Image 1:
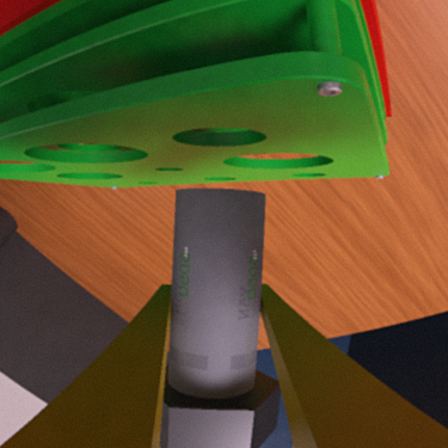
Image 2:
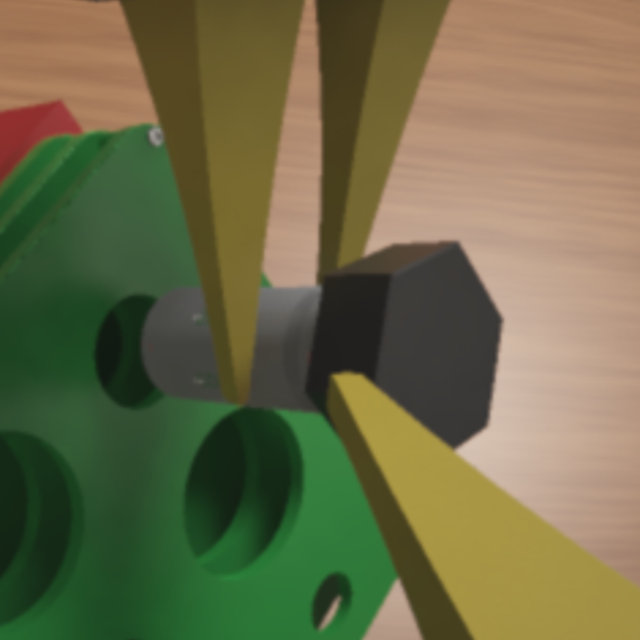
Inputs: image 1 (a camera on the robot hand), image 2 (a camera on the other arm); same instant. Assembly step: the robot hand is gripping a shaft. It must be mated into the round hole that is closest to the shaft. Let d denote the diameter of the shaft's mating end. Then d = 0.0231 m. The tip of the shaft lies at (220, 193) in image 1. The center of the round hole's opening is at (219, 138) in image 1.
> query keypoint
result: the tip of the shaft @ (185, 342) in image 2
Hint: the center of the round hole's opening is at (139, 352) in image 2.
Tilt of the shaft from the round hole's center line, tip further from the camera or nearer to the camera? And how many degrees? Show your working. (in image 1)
If it were straight, the shaft would be seen about 87° from end-on
It's seen about 85° from end-on
Its rear end leans 87 - 85 = 2° nearer to the camera, so its tip points further from the camera
Answer: further, 2°
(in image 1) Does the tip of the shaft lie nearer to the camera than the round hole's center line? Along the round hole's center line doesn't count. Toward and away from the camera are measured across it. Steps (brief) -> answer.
Image 1: tip at (220, 193), round hole at (219, 138)
Image 2: tip at (185, 342), round hole at (139, 352)
Let g be the gap along the axis, d the offset away from image 1's camera, and s the offset to the right in image 1
s ≈ 0.2 mm
In image 1 it looks 14.0 mm out along the axis: 0.98 g + 0.2 d = 14.0
In image 2 it looks -2.8 mm across the axis (down is positive): 0.91 d - 0.42 s = -2.8
Solving: g = 14.9 mm, d = -3.0 mm
Answer: yes
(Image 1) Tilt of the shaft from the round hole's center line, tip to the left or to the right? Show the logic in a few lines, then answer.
Tip at (220, 193)
50 mm back along its center line: (210, 380)
If it were straight, that would be at (219, 378)
The difference has a component of 7.9 px to the left
At about 3.71 px/mm, that's 7.9 / 3.71 = 2.1 mm
Its rear end leans asin(2.1 / 50) = 2° that way, so its tip points to the right
Answer: right
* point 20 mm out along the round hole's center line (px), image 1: (219, 213)
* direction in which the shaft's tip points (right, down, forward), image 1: [0.05, -1.00, 0.05]
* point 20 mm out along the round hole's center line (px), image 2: (204, 358)
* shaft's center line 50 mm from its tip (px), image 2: (374, 352)
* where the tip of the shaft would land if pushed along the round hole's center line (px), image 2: (137, 339)
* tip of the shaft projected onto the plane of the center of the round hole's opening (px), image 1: (220, 135)
